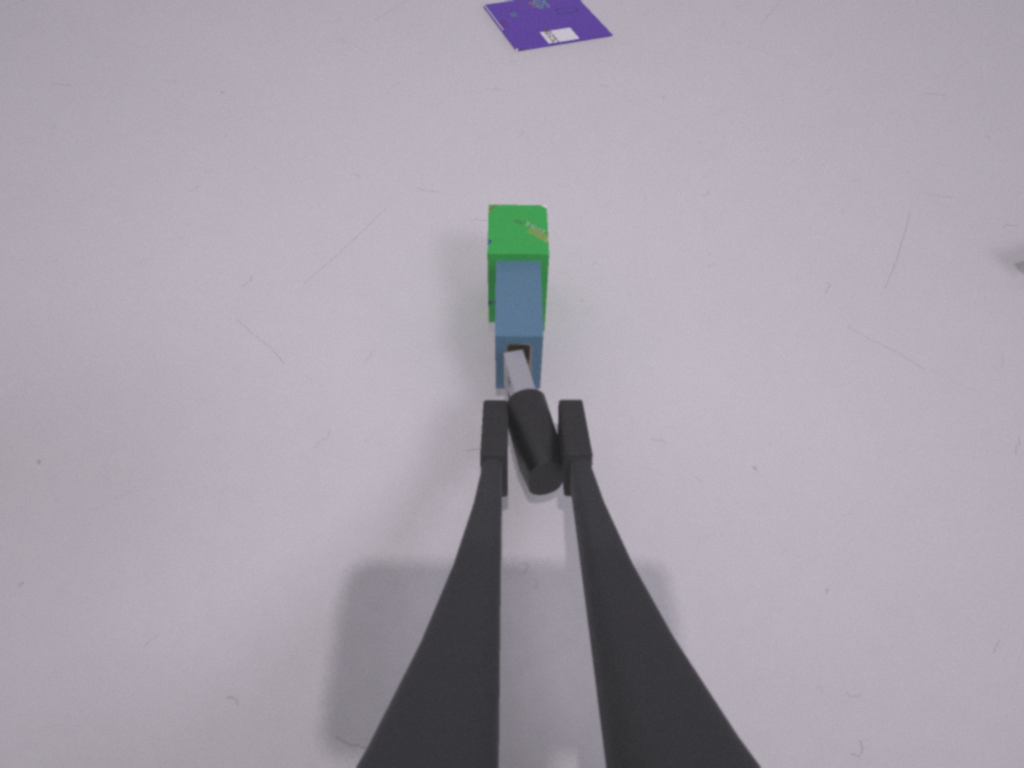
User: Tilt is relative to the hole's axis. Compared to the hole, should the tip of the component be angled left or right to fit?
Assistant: Right.
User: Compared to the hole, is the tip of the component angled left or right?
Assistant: Left.
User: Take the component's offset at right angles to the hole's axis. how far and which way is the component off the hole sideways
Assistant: 1.2 mm left
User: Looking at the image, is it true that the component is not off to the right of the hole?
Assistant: Yes
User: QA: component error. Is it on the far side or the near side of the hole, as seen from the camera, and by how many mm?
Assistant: Near side, 0.9 mm
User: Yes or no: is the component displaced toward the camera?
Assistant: Yes
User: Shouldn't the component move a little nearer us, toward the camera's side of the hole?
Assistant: No
